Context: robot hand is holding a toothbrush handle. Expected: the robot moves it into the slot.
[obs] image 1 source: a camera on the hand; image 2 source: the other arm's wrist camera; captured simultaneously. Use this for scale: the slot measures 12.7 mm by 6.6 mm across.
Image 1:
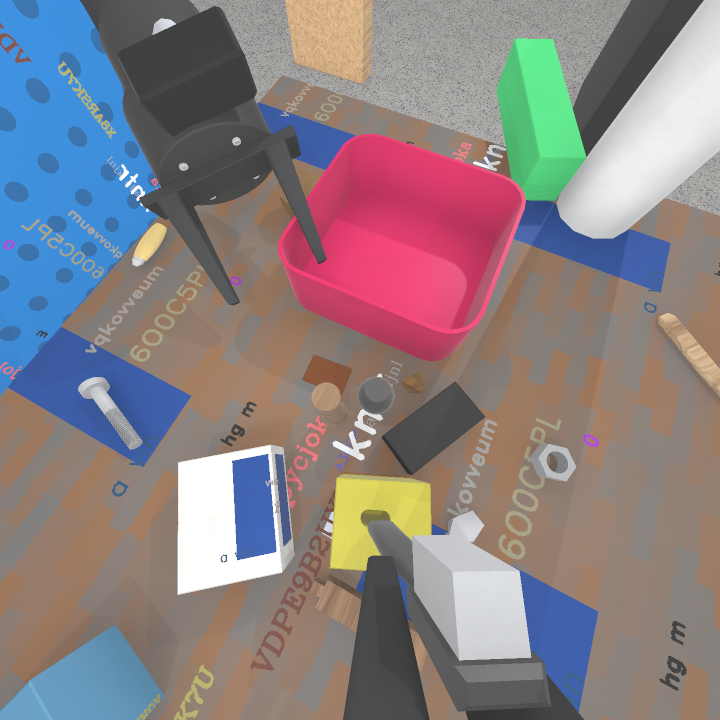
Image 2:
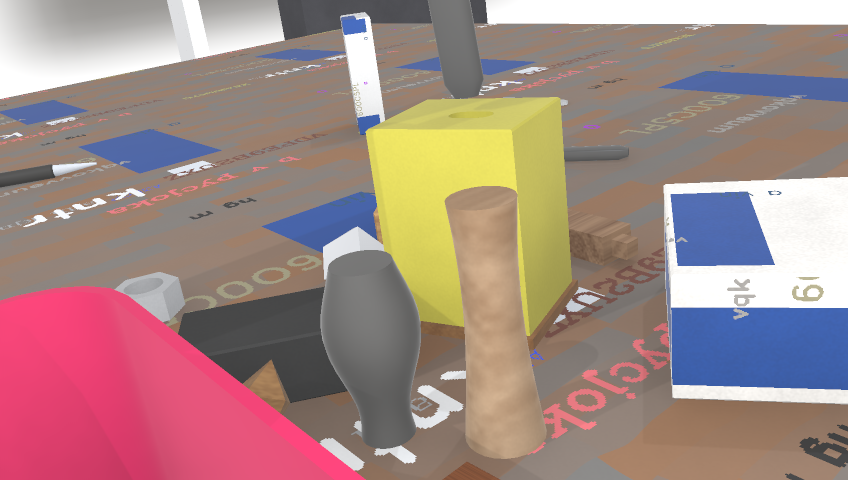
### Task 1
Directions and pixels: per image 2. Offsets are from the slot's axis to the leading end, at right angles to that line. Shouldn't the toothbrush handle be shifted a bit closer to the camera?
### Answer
Yes
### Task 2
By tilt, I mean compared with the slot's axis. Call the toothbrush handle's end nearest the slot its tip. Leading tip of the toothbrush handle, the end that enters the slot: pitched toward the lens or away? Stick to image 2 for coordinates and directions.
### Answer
Toward the lens
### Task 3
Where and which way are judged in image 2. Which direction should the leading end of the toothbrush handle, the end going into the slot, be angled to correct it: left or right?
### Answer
left
